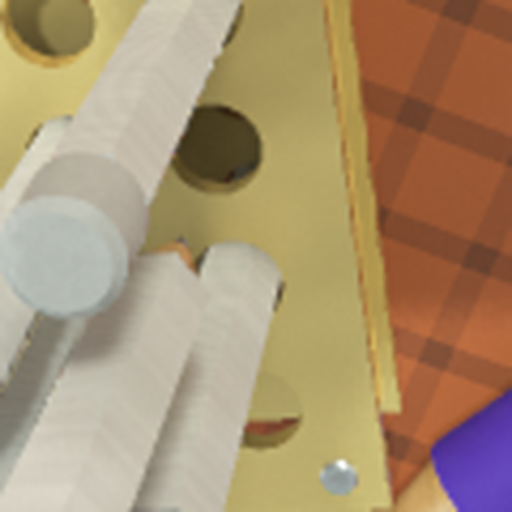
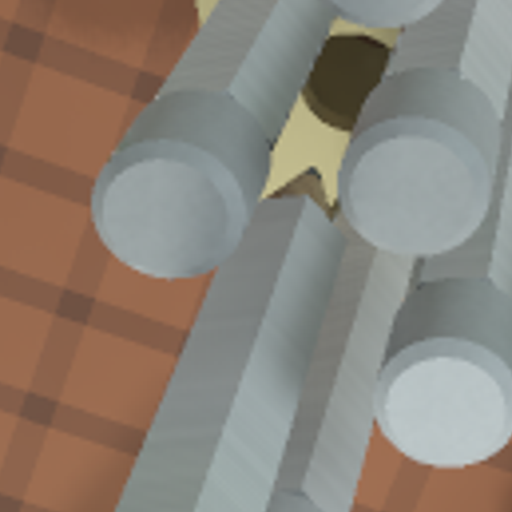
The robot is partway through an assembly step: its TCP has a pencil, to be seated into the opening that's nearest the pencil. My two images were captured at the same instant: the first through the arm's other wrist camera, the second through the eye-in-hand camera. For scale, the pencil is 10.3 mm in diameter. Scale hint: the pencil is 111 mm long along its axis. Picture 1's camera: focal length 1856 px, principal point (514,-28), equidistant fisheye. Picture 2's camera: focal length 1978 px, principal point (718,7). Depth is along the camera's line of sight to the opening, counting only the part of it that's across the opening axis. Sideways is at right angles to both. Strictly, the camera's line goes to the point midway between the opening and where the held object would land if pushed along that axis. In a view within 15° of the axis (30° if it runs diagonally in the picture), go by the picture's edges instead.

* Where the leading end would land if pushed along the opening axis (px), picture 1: (214,156)
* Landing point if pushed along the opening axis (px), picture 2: (353,76)

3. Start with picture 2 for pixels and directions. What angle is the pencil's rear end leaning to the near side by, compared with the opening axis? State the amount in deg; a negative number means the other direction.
-2

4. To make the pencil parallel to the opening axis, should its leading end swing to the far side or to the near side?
Far side
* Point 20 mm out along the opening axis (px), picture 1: (187,220)
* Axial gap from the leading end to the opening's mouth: 23.7 mm
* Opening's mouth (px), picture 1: (214,150)
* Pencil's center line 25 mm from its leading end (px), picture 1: (134,348)
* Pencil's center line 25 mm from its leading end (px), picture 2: (262,311)

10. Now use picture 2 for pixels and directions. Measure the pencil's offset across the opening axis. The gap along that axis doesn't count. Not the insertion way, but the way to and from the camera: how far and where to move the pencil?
0.7 mm farther from the camera

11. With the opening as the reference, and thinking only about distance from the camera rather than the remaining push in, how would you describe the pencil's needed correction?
Further from the camera

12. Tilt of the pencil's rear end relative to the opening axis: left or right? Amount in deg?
Right, 1°
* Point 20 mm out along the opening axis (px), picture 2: (320,162)
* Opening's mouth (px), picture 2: (353,83)
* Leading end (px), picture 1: (181,242)
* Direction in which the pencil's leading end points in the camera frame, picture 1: [0.00, -0.24, 0.97]
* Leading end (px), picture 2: (313,171)
